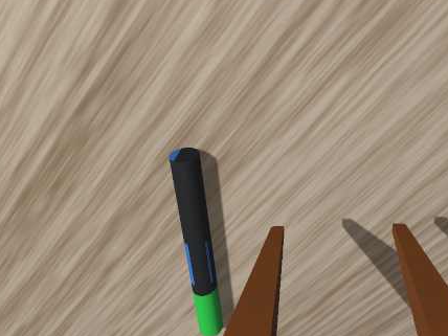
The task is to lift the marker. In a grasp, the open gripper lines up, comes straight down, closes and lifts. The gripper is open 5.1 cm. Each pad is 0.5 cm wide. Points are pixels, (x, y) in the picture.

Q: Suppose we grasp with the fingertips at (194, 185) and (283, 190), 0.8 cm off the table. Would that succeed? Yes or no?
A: No
